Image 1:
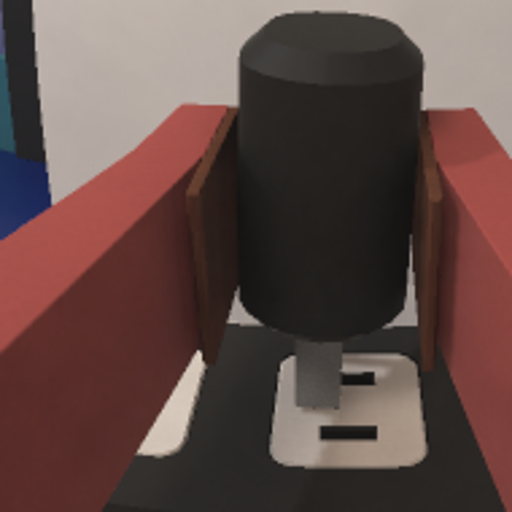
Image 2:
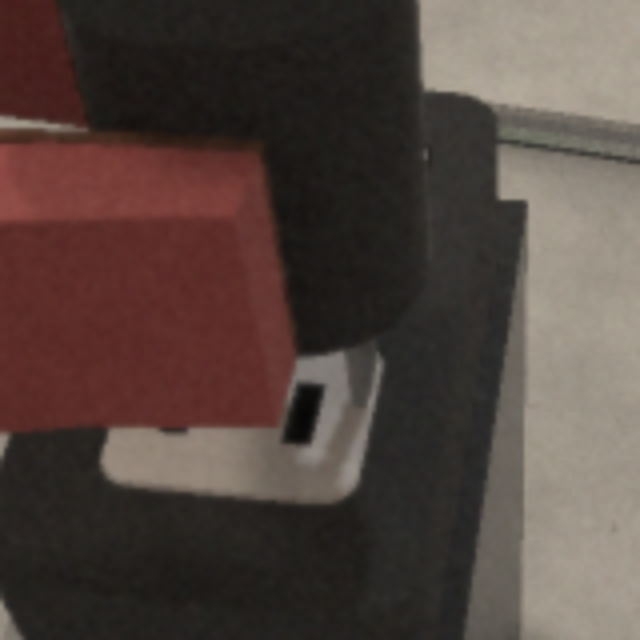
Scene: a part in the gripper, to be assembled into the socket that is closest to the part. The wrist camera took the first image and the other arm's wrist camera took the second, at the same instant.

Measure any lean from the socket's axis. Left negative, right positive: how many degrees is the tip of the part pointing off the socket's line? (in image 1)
-3°
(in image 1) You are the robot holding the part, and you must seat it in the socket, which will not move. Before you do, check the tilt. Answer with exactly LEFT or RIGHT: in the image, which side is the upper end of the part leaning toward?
RIGHT
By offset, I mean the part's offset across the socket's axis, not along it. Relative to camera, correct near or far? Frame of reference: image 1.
Near
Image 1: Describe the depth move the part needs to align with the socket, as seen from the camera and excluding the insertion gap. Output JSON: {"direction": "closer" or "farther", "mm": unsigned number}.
{"direction": "closer", "mm": 5.7}
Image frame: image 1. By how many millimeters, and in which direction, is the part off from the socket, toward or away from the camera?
5.7 mm away from the camera
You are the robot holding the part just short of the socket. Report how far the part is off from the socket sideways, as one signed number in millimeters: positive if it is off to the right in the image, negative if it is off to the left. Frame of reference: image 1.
-4.1 mm
